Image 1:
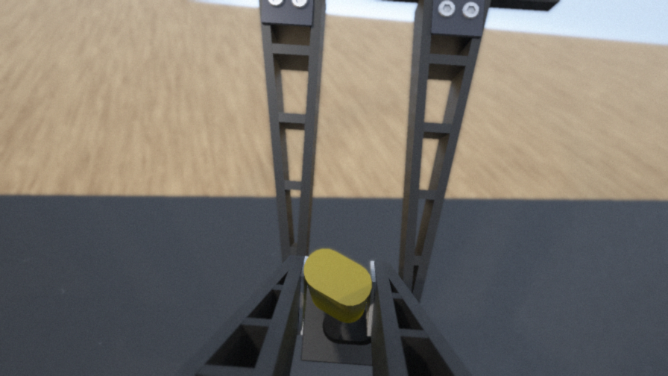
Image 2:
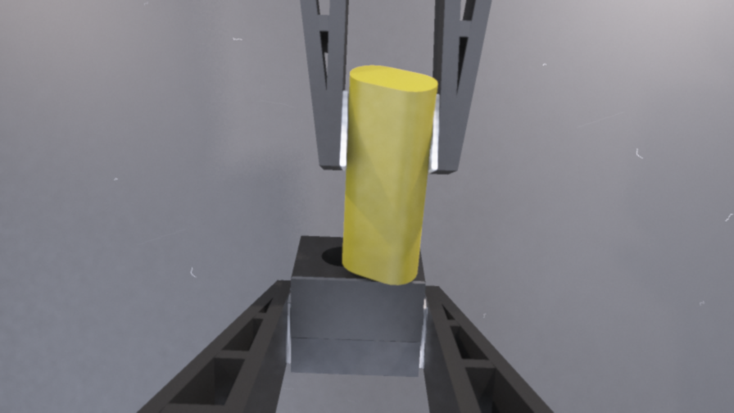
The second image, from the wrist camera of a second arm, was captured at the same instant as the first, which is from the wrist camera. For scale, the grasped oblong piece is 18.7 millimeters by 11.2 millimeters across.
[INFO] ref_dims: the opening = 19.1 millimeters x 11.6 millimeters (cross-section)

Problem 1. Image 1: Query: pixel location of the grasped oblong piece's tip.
(338, 300)
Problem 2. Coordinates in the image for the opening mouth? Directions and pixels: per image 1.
(350, 326)
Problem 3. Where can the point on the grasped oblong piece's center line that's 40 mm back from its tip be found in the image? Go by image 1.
(337, 281)
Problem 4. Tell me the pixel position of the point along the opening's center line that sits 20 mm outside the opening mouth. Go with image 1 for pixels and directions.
(352, 331)
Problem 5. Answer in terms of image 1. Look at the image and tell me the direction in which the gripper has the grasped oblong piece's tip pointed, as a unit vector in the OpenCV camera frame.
[0.01, 0.30, 0.95]
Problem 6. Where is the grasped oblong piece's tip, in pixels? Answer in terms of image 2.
(379, 266)
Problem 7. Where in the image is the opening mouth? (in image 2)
(359, 257)
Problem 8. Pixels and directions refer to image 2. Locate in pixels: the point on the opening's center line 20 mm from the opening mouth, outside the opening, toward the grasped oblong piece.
(362, 182)
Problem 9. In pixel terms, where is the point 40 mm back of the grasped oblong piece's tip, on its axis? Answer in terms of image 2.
(390, 110)
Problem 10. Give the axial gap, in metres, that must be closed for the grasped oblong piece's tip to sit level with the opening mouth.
0.0019 m
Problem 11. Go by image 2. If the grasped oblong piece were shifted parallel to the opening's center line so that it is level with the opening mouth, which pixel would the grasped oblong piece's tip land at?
(379, 273)
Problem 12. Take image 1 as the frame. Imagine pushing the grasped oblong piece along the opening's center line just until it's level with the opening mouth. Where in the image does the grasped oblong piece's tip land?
(337, 300)
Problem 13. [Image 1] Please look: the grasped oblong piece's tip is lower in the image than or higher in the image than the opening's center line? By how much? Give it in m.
Higher, 0.0088 m
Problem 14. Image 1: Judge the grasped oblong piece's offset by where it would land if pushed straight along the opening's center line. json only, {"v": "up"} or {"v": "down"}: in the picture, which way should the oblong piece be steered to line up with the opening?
{"v": "down"}
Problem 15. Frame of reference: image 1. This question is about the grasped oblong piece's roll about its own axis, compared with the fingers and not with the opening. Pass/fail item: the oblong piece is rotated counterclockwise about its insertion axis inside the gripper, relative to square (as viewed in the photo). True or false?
False
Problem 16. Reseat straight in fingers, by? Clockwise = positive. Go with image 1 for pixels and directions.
-26°
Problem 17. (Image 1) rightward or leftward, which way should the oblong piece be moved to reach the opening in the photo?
rightward
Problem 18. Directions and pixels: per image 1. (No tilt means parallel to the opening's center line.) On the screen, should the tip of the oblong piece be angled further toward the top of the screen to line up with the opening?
Yes
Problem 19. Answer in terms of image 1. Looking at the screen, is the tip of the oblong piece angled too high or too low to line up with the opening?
Too low
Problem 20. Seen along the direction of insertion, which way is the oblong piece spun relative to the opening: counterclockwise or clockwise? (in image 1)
It's spun clockwise.
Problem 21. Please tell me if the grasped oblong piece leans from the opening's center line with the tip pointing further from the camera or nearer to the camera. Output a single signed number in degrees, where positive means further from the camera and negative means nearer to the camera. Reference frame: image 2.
9
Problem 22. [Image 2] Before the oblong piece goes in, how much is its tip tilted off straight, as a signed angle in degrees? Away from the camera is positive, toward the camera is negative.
+9°
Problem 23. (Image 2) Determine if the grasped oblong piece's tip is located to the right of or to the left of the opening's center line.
Right
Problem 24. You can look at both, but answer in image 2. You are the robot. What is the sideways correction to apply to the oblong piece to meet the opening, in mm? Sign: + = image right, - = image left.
-5.0 mm
